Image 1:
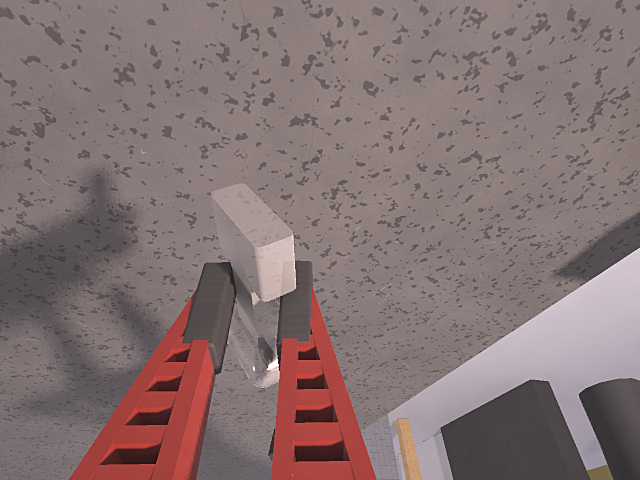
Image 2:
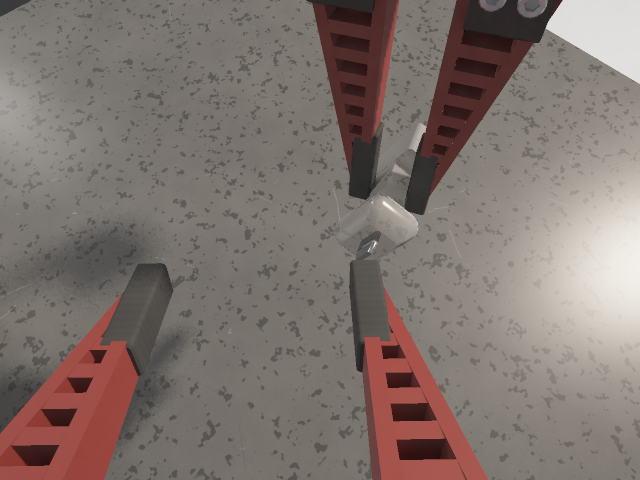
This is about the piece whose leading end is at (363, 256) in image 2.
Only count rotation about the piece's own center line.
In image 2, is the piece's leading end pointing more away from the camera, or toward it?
Toward
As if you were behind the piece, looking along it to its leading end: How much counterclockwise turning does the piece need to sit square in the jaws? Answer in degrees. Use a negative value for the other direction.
-32
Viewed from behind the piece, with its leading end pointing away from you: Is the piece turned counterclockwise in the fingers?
Yes
